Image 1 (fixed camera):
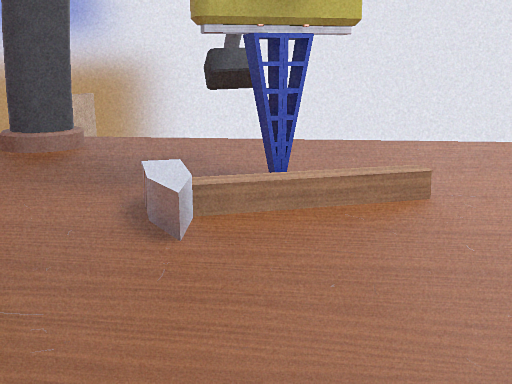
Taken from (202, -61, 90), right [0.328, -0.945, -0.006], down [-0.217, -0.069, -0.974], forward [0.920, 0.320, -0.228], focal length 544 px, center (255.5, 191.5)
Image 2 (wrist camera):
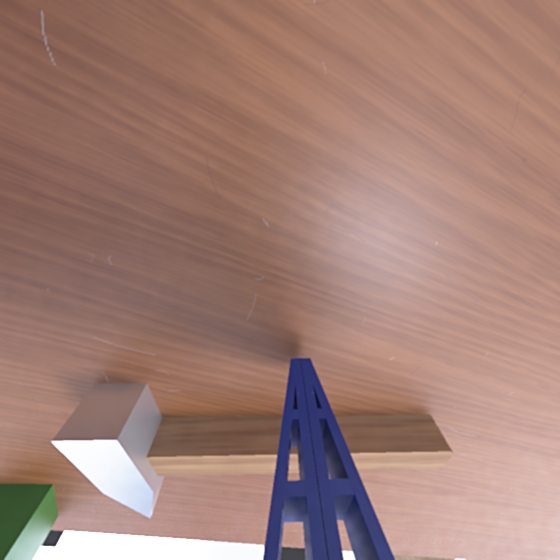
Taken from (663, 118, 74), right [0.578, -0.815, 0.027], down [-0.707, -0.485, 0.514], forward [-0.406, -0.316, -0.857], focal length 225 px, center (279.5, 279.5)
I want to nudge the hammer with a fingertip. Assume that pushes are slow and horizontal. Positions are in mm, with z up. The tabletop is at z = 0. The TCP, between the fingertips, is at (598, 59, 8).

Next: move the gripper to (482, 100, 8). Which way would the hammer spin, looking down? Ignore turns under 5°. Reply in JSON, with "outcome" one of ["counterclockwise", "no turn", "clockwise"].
{"outcome": "no turn"}

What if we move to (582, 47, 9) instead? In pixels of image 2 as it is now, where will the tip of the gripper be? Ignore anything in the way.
(298, 398)

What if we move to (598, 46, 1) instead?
(318, 367)
